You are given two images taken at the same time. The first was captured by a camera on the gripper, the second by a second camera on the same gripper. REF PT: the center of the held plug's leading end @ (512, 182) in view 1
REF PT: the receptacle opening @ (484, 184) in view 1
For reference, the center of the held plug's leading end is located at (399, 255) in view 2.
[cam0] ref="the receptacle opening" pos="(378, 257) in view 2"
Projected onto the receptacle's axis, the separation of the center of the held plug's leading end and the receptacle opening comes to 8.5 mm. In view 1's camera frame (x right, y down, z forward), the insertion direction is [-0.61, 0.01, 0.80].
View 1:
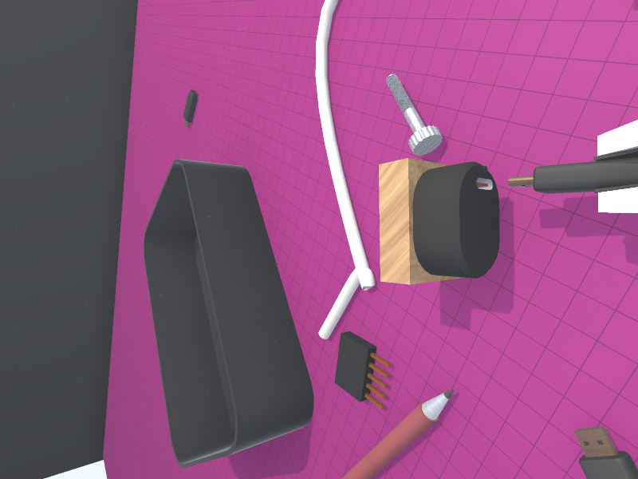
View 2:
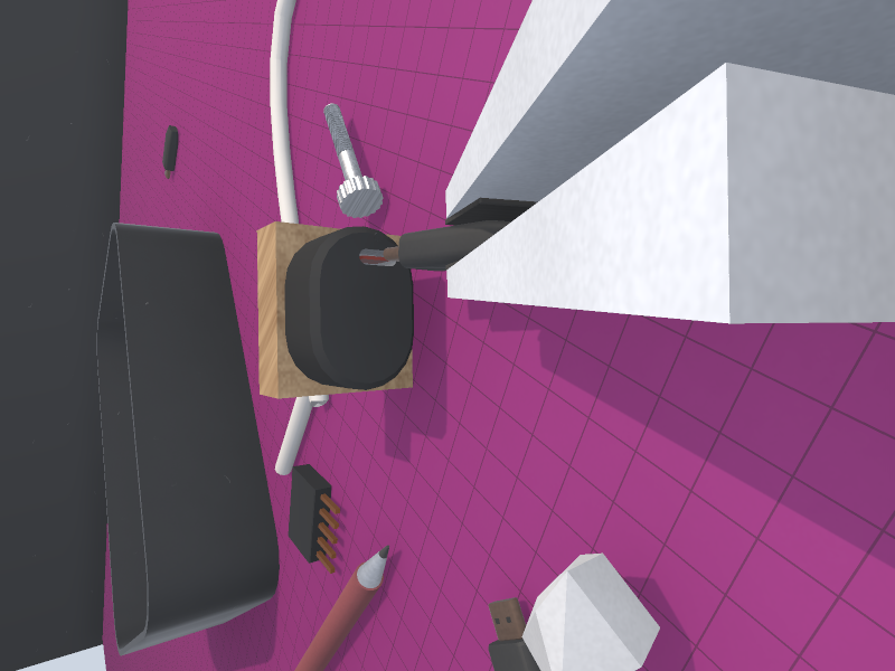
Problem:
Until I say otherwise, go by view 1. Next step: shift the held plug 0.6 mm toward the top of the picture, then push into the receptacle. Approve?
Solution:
No. Swing the held plug's back end 3 degrees toward the top of the picture and 6 degrees toward the viewer, pivoting on its tip. Then make that move, and push it straight in.

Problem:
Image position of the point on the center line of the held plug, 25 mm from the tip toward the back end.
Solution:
(623, 175)

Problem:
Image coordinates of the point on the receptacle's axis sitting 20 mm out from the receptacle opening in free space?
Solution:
(557, 174)

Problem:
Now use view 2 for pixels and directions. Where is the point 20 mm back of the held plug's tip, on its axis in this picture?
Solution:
(470, 247)

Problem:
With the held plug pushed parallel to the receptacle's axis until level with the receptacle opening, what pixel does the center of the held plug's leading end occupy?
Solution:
(377, 260)

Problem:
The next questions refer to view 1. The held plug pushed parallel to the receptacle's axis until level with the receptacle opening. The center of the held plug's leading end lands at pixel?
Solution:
(484, 186)
